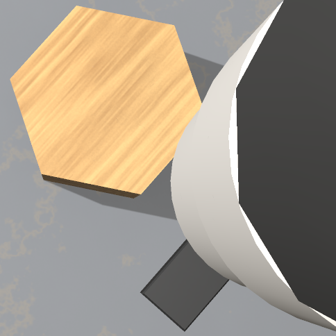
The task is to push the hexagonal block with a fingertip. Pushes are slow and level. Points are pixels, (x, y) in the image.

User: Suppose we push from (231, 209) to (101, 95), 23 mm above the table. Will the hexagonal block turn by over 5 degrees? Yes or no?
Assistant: No
